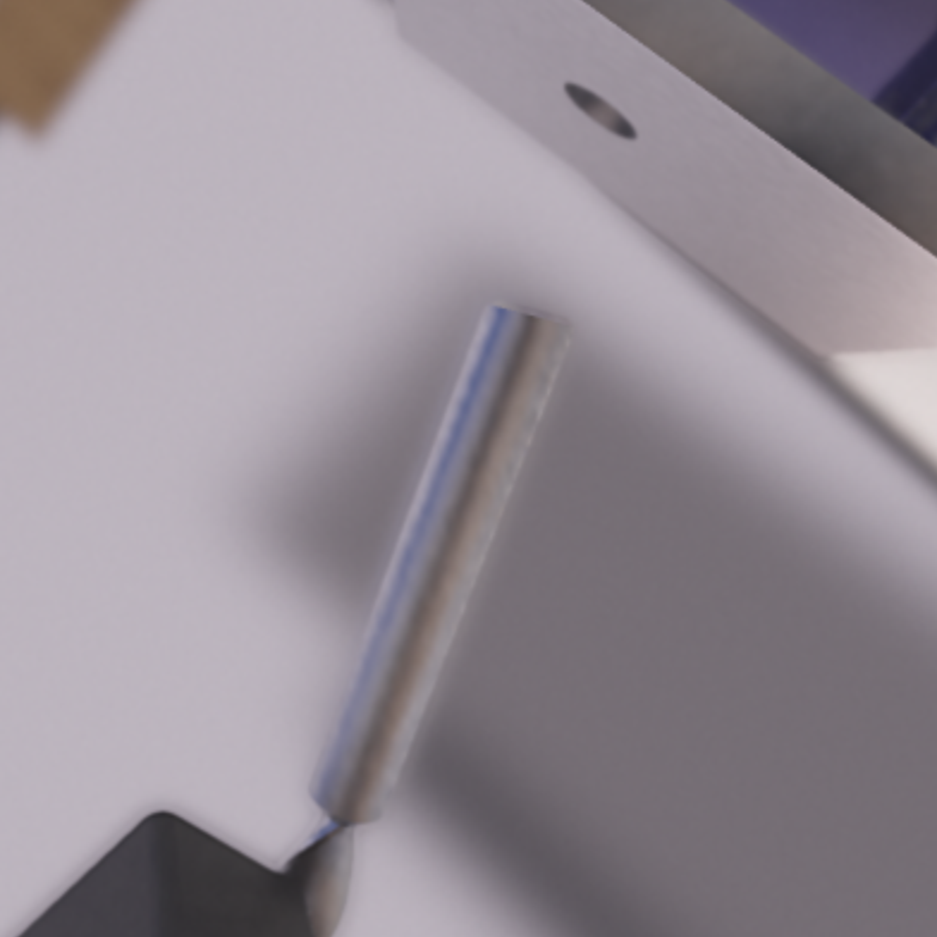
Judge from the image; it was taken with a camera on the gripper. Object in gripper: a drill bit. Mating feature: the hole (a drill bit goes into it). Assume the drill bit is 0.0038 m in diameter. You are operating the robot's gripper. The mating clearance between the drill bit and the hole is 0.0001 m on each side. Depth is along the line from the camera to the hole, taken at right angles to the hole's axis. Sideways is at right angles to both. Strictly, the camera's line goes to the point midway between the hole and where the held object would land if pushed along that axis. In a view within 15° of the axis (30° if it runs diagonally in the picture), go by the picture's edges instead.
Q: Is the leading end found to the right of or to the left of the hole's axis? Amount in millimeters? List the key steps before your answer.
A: Leading end at (533, 307), hole at (600, 111)
Gap along the axis ≈ 8.6 mm
Pushed straight in, it lands at (699, 124)
Its miss has a component of 82.9 px to the right
Scale that way ≈ 24.49 px/mm
Offset = 82.9 / 24.49 = 3.4 mm
=> right, 3.4 mm
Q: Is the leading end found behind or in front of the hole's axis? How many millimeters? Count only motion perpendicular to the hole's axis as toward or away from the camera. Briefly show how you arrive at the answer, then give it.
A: Leading end at (533, 307), hole at (600, 111)
Gap along the axis ≈ 8.6 mm
Pushed straight in, it lands at (699, 124)
Its miss has a component of 49.0 px toward the viewer
Scale that way ≈ 6.66 px/mm
Offset = 49.0 / 6.66 = 7.4 mm
=> in front, 7.4 mm
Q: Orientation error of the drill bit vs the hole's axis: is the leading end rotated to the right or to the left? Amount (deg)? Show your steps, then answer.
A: Leading end at (533, 307)
20 mm back along its center line: (367, 741)
If it were straight, that would be at (214, 657)
The difference has a component of 171.1 px to the right
At about 22.39 px/mm, that's 171.1 / 22.39 = 7.6 mm
Its rear end leans asin(7.6 / 20) = 22° that way, so its leading end points to the left
=> left, 22°
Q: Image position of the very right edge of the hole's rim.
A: (636, 138)
